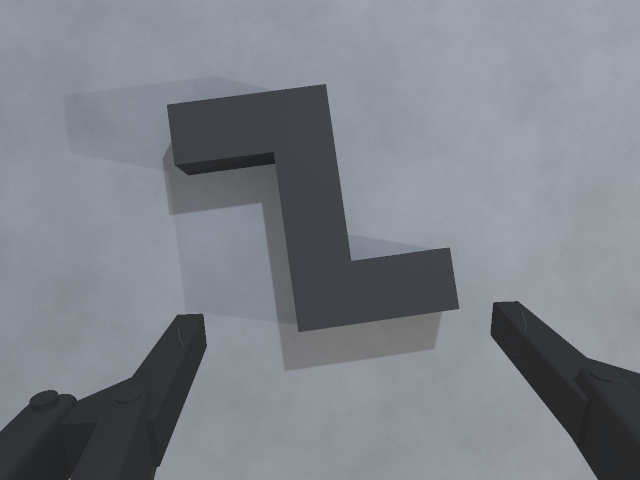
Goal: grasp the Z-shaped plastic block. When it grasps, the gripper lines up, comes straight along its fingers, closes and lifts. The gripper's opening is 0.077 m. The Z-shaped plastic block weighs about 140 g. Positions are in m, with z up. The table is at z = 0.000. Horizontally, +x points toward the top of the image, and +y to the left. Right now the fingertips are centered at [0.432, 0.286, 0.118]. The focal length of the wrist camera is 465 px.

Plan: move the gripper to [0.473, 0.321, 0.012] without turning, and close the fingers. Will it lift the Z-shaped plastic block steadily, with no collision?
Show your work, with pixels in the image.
Open fingertips: [182, 217] and [336, 212]
Their height above the table: 0.012 m
Way in: a finger hits the Z-shaped plastic block at [346, 229].
Answer: No.

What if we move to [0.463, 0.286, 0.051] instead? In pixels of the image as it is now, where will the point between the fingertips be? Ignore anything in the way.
[335, 230]

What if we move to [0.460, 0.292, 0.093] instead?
[322, 227]

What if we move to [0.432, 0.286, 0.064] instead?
[337, 306]

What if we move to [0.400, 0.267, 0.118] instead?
[420, 445]

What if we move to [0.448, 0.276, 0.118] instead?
[384, 265]

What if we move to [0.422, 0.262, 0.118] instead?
[439, 364]

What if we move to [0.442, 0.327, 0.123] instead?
[192, 289]
